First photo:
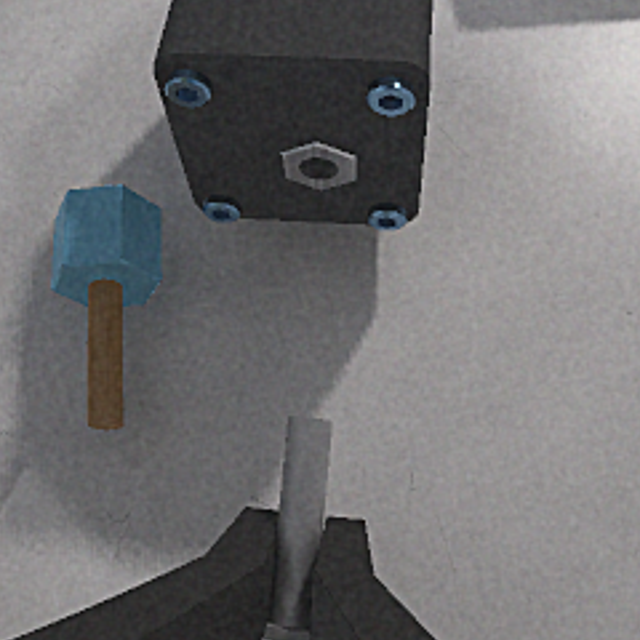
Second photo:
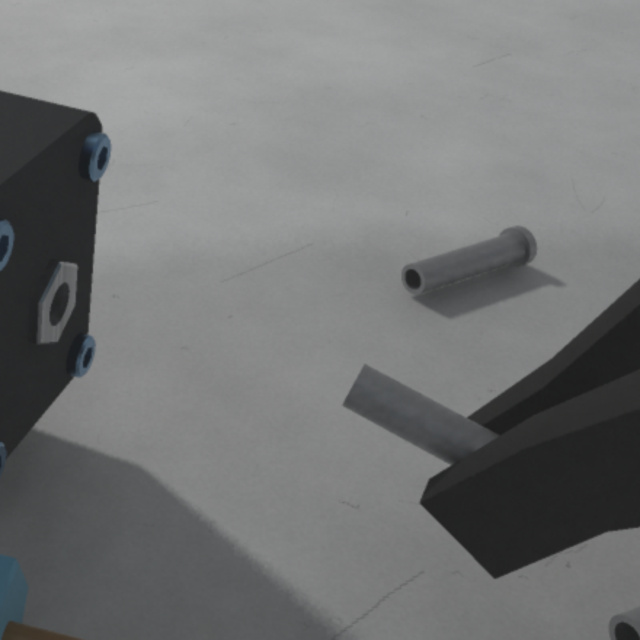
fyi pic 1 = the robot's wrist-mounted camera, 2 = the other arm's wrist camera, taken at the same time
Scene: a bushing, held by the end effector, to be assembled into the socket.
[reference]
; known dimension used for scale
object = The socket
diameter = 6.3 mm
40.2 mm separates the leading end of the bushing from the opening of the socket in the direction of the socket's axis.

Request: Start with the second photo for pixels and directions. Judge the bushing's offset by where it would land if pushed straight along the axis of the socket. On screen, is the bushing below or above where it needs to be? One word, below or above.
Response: above
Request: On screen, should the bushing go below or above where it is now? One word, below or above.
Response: below
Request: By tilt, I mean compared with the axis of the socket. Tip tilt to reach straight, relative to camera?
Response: 5° away from the camera.
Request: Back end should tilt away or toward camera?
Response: toward
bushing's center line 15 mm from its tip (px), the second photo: (465, 445)
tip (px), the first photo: (310, 419)
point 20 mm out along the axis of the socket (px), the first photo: (307, 284)
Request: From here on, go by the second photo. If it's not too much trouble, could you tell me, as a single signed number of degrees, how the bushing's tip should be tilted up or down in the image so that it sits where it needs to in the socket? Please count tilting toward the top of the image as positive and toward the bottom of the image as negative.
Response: -12°
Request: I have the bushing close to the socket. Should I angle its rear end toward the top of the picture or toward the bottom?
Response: Top
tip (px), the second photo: (353, 384)
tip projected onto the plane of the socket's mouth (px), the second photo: (65, 297)
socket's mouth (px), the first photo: (318, 168)
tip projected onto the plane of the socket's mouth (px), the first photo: (331, 169)
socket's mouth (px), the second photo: (59, 304)
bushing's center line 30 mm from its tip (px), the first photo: (290, 636)
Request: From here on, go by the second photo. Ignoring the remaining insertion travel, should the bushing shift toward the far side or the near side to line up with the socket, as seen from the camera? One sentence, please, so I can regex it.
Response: It should shift toward the near side.
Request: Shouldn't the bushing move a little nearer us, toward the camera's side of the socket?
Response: Yes
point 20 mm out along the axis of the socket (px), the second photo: (196, 346)
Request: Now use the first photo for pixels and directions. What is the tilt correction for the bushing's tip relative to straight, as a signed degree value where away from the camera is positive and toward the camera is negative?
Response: +13°
